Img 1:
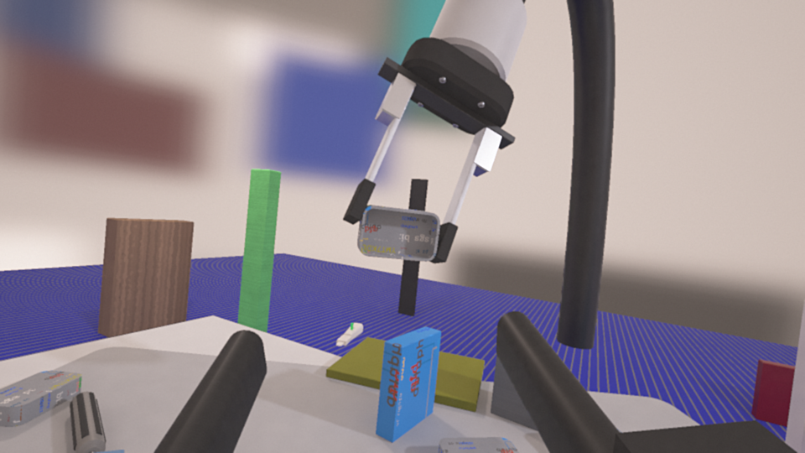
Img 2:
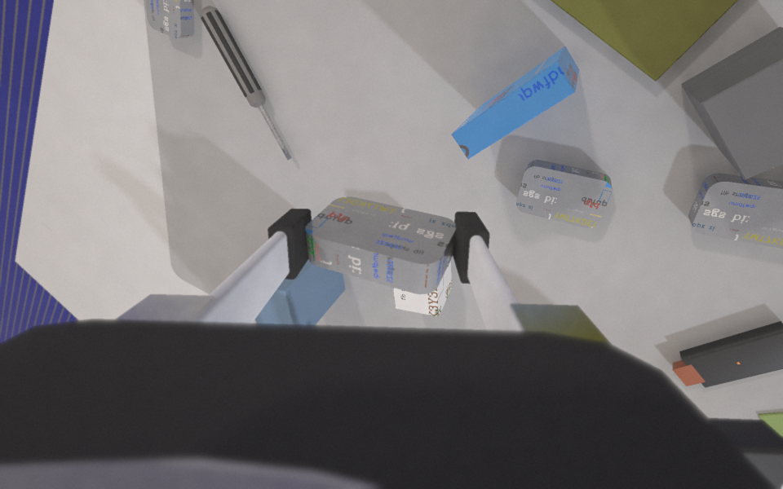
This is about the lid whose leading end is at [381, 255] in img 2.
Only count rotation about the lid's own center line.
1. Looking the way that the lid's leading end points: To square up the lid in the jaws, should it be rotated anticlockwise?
Yes

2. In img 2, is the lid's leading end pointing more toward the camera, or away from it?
Away
